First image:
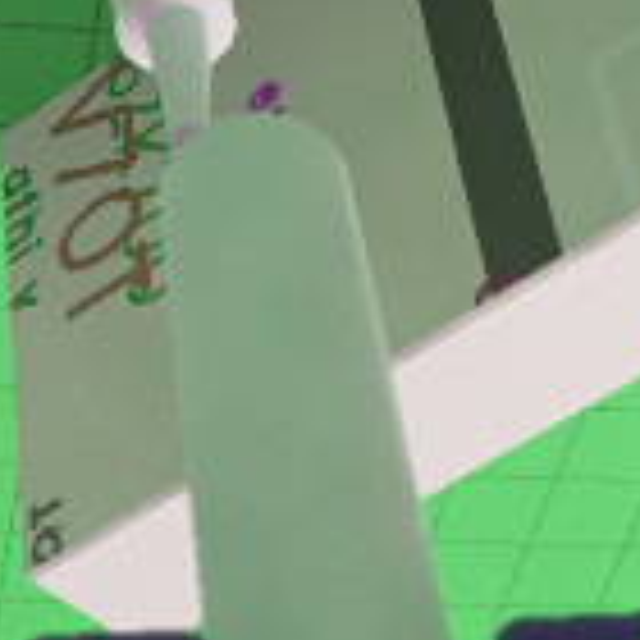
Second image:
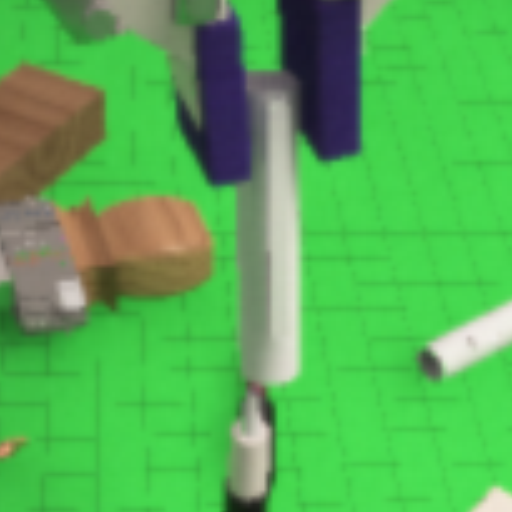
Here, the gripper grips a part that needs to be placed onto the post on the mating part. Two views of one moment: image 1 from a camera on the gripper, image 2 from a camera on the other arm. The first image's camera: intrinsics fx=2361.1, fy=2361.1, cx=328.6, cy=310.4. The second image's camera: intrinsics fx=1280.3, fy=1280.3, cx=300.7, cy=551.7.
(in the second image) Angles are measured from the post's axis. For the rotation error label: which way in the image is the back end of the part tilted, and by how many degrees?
Left, 4°

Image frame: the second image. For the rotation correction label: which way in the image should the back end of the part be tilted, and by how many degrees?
Right, 4°

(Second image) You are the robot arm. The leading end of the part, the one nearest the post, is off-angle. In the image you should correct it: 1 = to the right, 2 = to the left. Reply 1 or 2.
2

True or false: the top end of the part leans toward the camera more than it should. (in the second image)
False

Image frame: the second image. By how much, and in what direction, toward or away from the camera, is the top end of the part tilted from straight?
10° away from the camera

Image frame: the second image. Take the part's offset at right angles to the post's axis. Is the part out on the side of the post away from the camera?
Yes

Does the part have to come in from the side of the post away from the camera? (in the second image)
Yes

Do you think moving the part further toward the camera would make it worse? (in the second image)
No

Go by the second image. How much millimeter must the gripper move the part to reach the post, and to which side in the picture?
3.1 mm to the left

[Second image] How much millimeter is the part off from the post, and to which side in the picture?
3.1 mm to the right
